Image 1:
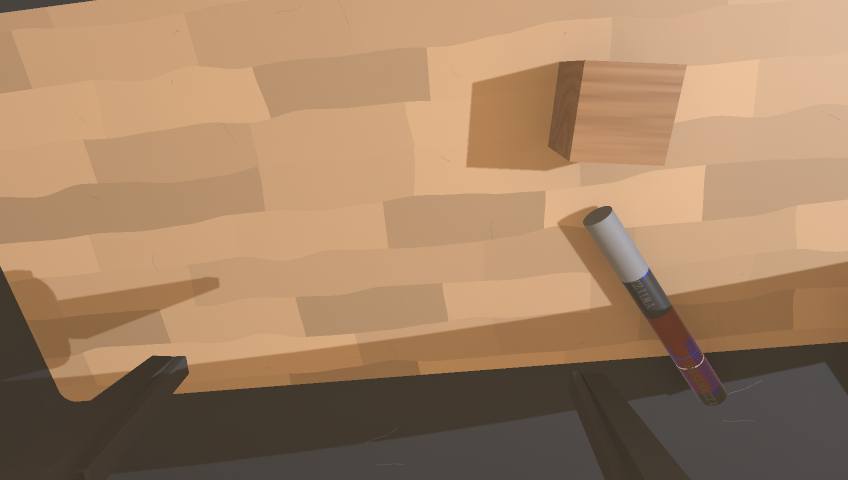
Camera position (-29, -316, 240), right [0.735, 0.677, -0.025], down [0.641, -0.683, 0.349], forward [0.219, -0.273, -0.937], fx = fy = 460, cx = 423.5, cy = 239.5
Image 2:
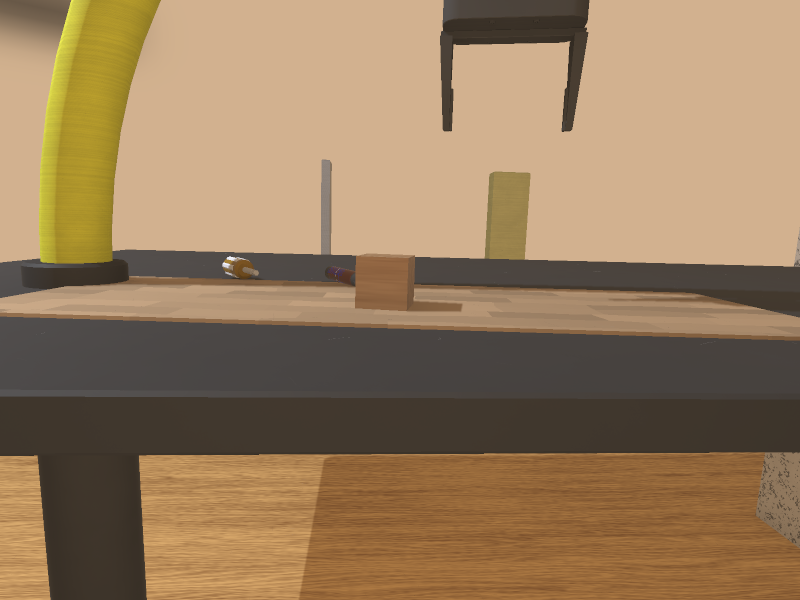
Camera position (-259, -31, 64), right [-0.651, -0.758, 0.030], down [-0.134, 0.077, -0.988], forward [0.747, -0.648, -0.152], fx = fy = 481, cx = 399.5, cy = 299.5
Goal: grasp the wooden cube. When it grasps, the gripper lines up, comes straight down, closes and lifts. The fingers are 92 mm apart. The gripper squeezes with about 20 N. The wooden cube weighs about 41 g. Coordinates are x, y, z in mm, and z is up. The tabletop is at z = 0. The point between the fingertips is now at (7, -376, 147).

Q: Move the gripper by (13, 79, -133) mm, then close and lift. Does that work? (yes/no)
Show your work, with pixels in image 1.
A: Open fingertips: (443, 109) and (638, 115)
Their height above the table: 14 mm
Way in: a finger hits the wooden cube at (666, 116).
Answer: no

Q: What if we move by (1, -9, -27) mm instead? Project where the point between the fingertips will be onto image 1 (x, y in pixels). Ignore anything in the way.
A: (369, 335)

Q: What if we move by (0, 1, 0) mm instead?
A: (380, 368)

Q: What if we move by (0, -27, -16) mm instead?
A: (323, 393)

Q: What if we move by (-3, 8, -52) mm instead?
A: (403, 257)
